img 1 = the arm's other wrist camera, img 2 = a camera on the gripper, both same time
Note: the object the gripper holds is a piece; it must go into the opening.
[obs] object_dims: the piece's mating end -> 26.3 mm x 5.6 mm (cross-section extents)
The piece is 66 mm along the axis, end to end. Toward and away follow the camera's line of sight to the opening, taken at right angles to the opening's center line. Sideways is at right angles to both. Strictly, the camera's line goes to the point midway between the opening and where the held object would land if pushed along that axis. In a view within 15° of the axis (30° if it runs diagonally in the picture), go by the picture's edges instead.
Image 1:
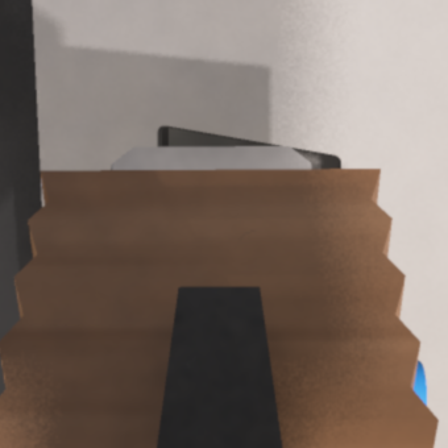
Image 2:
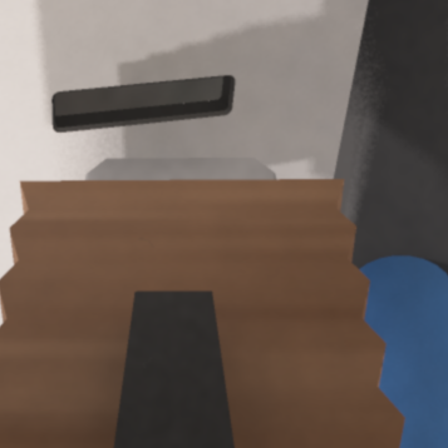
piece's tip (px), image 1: (211, 161)
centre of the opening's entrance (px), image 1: (246, 161)
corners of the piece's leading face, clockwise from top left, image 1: (131, 147), (291, 146), (290, 175), (132, 176)
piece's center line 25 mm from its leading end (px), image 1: (210, 271)
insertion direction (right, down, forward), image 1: [0.28, -0.55, 0.79]
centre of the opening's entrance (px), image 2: (144, 103)
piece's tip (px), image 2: (180, 171)
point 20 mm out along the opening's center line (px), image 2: (182, 180)
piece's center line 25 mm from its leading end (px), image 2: (181, 277)
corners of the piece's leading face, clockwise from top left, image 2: (103, 158), (256, 157), (255, 185), (105, 186)
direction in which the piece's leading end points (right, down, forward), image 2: [0.01, -0.63, 0.78]
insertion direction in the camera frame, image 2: [-0.26, -0.65, 0.71]
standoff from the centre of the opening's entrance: 1.11 cm
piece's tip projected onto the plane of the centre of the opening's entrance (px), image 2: (159, 131)
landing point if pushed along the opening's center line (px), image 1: (232, 127)

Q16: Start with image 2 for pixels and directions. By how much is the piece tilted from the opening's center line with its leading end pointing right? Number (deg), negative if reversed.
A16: 13

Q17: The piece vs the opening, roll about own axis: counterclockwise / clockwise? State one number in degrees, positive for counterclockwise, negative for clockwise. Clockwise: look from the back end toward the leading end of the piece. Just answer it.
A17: 3

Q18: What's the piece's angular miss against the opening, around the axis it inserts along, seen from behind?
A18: 3 degrees counterclockwise

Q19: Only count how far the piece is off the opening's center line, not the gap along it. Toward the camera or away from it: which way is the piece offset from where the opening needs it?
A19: Away

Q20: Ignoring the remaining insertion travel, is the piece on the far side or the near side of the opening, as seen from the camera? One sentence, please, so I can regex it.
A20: It is on the far side.

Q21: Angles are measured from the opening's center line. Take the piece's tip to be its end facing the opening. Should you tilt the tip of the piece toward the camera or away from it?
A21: toward

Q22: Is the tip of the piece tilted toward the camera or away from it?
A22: away
